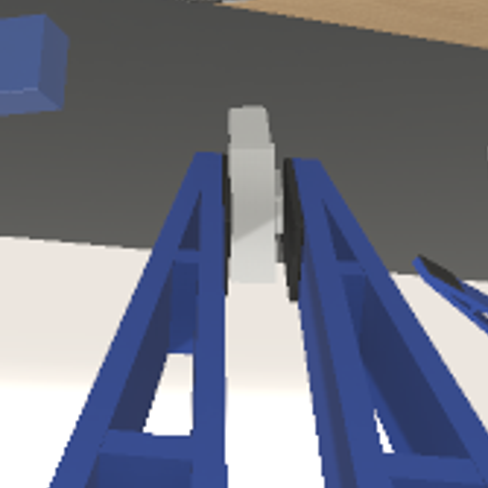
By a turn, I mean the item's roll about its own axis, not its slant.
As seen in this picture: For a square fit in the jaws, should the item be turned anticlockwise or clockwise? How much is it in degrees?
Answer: clockwise, 4°
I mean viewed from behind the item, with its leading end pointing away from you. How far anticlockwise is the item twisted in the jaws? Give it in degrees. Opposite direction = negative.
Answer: 4
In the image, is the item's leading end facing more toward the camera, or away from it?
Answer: away
